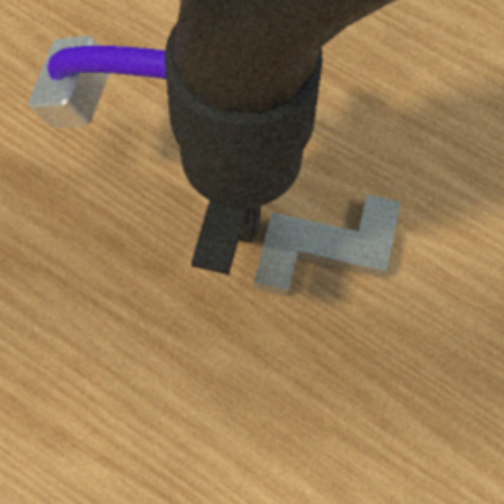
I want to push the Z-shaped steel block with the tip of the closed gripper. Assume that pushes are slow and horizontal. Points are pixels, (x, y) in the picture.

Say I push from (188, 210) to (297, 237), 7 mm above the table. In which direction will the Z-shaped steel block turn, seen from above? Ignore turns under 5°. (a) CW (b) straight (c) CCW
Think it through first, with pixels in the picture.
In the picture, it goes mostly right.
The center of mass is at (327, 244).
The push's line passes through the center of mass.
Pushing right, through the center of mass, slides it with almost no turn.
Answer: b
